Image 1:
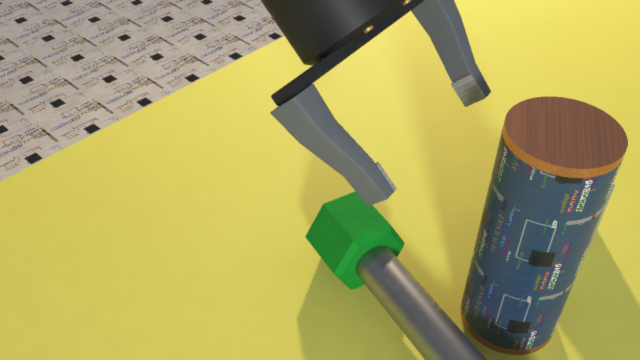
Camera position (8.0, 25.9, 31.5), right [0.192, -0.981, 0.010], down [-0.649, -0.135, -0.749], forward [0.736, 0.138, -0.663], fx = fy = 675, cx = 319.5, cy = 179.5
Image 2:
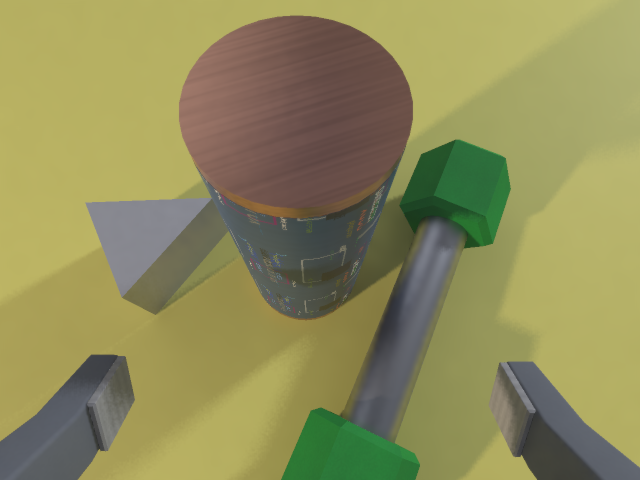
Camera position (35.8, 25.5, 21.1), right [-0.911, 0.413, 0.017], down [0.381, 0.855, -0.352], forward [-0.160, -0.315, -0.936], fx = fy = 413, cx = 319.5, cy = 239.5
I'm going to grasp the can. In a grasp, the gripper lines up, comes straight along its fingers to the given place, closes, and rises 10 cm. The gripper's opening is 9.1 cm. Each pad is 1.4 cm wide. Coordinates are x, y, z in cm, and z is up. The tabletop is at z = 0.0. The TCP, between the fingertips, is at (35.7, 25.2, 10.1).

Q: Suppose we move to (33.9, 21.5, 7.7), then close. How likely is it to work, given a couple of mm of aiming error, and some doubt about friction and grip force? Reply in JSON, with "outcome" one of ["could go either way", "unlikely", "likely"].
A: {"outcome": "could go either way"}

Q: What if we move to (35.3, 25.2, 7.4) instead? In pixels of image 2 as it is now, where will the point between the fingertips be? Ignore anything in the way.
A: (323, 378)

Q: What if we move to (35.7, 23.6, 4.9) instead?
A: (296, 346)

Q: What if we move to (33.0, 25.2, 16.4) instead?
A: (524, 268)

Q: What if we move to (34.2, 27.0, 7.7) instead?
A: (381, 421)

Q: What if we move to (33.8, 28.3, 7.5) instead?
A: (413, 459)

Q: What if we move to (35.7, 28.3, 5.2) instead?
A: (350, 473)

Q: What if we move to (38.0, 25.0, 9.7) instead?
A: (224, 416)
